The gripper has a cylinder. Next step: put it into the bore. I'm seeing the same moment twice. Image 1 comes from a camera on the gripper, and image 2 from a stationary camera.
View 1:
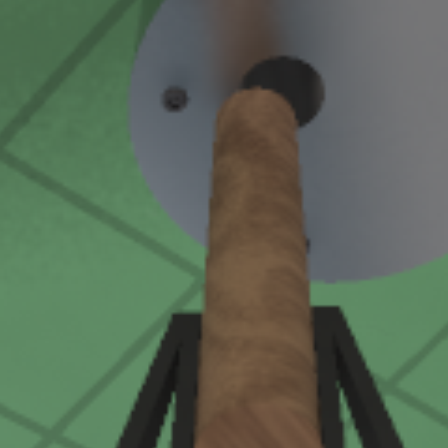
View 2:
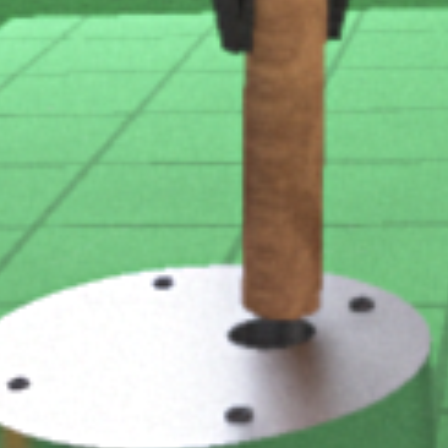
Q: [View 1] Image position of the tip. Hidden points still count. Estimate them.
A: (255, 124)
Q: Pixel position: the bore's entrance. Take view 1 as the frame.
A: (281, 95)
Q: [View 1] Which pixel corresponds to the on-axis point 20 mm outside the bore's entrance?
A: (290, 168)
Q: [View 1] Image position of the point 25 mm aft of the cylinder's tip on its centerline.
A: (256, 218)
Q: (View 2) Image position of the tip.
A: (281, 303)
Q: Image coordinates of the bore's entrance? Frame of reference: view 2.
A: (271, 332)
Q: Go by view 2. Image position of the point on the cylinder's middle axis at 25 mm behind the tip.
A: (283, 160)
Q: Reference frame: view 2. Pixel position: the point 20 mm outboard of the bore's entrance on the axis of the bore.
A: (264, 215)
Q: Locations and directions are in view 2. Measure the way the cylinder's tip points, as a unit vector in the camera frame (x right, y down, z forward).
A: [-0.01, 0.99, 0.12]
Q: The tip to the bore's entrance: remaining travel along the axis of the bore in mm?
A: 3 mm
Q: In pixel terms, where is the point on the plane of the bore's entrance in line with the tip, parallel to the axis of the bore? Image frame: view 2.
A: (282, 319)
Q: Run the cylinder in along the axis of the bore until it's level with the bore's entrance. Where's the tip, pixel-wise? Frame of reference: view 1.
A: (254, 115)
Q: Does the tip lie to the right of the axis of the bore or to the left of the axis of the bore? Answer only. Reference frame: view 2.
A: right
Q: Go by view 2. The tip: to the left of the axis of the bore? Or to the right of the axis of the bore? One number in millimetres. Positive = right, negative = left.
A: 2
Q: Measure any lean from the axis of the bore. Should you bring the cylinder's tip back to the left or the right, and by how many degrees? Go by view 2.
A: The right, 4°
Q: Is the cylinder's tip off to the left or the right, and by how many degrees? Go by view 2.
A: The left, 4°
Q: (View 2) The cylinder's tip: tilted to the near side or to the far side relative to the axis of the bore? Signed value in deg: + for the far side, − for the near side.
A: 2
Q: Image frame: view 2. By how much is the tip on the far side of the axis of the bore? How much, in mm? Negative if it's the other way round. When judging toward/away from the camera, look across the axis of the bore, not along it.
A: 5
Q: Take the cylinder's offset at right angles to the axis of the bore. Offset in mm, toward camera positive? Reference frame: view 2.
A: -5 mm
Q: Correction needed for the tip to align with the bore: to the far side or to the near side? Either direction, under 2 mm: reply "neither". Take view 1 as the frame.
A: near side
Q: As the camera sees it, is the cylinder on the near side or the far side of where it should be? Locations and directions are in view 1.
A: the far side
